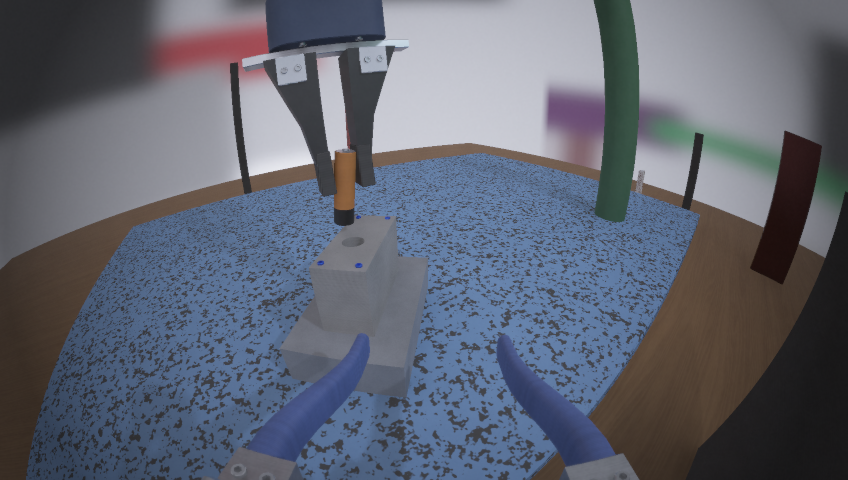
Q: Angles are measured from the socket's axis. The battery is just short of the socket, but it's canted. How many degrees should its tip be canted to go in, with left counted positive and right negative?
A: -6°
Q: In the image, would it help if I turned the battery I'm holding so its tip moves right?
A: Yes
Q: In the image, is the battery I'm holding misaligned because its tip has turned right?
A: No
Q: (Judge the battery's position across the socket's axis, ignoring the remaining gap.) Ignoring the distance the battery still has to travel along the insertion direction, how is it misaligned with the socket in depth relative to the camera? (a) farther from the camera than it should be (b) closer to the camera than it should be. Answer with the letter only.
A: a
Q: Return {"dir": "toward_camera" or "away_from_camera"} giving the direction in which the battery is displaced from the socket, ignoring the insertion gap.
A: {"dir": "away_from_camera"}
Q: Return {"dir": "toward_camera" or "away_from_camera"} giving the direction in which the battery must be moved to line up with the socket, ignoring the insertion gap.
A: {"dir": "toward_camera"}
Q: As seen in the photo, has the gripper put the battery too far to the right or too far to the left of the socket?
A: It has put it too far to the left.
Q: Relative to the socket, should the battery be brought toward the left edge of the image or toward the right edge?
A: It should be brought toward the right edge.
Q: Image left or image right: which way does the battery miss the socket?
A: Image left
